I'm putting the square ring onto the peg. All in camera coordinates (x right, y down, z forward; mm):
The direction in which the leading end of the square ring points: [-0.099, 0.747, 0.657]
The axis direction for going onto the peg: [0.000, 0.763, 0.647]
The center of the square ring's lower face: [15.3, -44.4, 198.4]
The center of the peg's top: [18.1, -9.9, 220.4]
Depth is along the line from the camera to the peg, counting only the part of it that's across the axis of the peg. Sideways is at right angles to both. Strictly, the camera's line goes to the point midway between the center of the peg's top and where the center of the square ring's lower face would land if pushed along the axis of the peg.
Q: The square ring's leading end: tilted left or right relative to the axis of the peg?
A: left
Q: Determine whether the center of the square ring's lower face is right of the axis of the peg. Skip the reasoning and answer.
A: no
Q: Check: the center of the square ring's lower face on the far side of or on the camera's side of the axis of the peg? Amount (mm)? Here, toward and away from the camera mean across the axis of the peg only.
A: far side, 5.3 mm
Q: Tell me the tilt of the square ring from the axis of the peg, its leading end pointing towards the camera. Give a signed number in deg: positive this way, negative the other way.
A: -1
